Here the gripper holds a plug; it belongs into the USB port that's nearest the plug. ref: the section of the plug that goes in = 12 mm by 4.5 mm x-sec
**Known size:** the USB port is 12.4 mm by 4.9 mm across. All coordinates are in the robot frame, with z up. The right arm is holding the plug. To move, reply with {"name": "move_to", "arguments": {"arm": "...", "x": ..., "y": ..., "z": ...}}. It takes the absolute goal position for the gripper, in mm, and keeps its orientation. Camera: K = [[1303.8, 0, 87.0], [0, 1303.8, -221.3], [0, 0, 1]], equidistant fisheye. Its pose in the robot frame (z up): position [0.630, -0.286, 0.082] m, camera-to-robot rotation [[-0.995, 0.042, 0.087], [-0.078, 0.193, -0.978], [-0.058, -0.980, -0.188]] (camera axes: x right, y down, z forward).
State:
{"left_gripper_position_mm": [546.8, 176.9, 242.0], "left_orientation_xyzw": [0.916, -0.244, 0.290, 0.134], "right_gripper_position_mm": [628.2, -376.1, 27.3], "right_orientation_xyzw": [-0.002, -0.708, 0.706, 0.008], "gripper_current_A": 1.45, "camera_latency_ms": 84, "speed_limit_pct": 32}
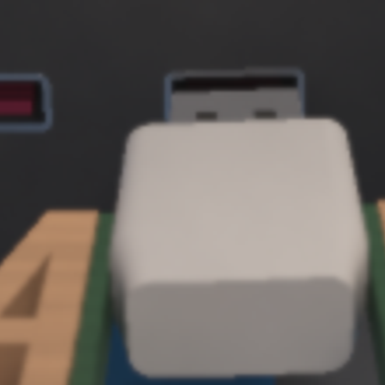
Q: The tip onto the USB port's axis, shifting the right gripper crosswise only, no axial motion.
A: {"name": "move_to", "arguments": {"arm": "right", "x": 628.3, "y": -376.1, "z": 26.3}}
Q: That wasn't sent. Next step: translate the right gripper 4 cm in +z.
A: {"name": "move_to", "arguments": {"arm": "right", "x": 628.2, "y": -376.1, "z": 67.3}}
